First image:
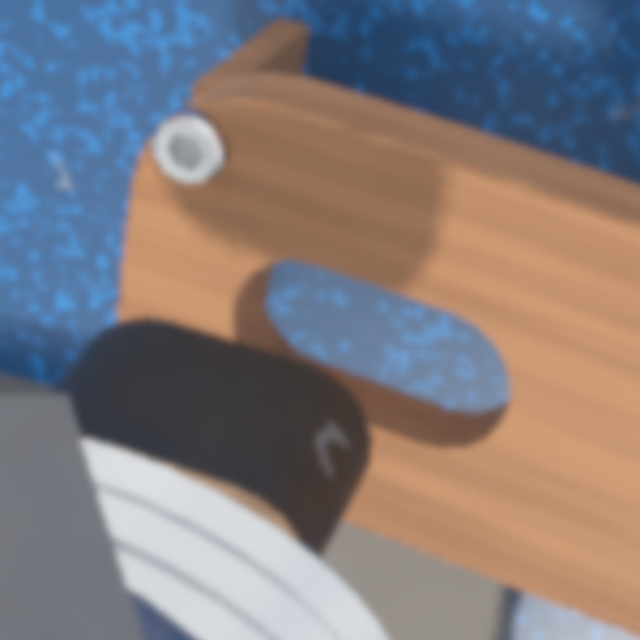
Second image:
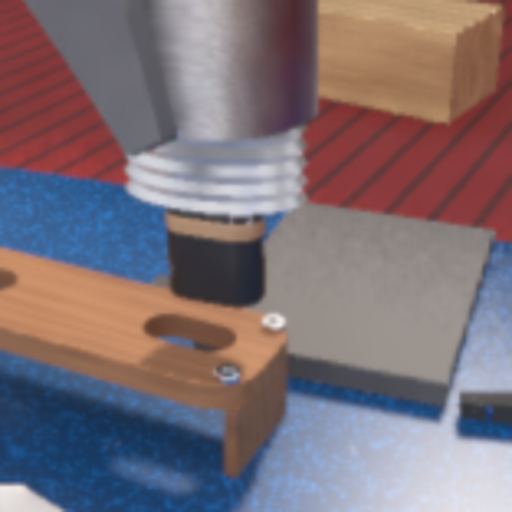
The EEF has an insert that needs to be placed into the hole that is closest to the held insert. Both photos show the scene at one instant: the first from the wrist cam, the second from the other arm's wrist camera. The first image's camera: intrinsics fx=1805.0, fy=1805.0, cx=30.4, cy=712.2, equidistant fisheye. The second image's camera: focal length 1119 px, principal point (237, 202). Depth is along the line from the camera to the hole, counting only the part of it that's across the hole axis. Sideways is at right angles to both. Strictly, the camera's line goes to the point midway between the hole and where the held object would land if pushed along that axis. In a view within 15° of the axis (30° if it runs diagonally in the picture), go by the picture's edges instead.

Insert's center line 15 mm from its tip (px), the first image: (156, 513)
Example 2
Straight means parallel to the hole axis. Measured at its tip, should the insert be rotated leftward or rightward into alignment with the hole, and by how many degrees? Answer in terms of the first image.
Rightward, 5°
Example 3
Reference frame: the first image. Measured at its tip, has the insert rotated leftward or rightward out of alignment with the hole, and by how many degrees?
Leftward, 5°
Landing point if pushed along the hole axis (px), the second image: (216, 337)
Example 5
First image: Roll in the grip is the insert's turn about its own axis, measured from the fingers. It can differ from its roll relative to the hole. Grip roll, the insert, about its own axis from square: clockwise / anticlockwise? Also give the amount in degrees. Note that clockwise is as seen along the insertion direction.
0°
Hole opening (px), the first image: (368, 355)
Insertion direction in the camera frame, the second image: [-0.01, 0.92, 0.40]
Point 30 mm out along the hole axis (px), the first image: (219, 545)
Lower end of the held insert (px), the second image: (216, 294)
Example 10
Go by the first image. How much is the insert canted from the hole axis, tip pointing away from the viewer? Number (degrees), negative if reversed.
-2
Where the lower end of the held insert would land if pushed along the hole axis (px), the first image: (287, 336)
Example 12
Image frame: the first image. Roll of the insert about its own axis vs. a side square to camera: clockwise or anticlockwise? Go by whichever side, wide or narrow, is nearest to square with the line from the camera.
Anticlockwise
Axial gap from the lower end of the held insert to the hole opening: 12 mm
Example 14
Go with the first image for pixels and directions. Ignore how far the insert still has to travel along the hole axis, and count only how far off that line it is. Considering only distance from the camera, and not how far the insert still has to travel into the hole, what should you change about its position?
Move it closer to the camera
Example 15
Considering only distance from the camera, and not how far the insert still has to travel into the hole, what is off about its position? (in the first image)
It is too far from the camera
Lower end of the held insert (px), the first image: (230, 402)
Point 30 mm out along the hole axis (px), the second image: (188, 221)
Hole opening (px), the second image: (189, 332)
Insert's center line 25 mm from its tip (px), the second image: (214, 195)
